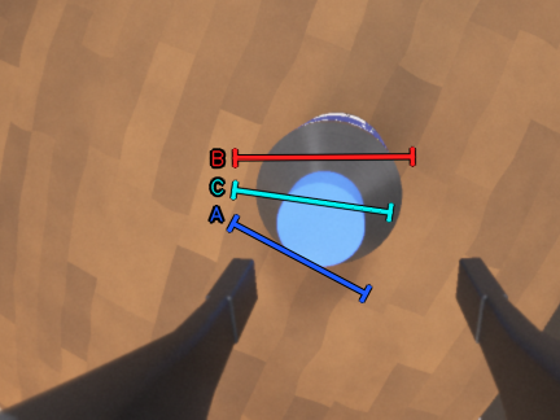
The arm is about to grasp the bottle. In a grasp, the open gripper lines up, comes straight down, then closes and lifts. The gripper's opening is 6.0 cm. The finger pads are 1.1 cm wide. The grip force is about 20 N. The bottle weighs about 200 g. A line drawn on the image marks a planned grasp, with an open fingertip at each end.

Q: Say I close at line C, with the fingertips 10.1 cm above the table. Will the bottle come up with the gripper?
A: Yes.
